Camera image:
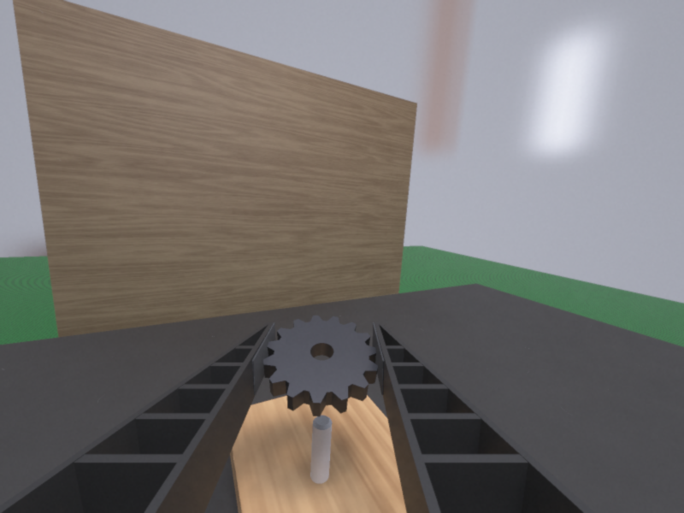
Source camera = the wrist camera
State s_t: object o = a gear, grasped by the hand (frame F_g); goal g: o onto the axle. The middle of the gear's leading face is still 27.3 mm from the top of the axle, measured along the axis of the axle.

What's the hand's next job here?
Tilt the gear's top 16 degrees farther from the camera, pivoting on its leading end. Move the gear 1.8 mm right and 3.2 mm closer to the camera. Then push it straight on.
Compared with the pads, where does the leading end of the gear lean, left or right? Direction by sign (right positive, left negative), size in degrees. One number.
-4
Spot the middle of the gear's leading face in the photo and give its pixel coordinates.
[321, 364]
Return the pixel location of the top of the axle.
[322, 420]
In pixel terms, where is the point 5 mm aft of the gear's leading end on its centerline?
[321, 356]
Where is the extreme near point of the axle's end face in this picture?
[322, 425]
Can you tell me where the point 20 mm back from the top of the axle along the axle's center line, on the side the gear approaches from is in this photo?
[324, 382]
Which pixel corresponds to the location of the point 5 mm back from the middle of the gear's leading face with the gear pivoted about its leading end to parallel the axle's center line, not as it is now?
[322, 354]
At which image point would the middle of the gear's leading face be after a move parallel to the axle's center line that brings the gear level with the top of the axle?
[319, 415]
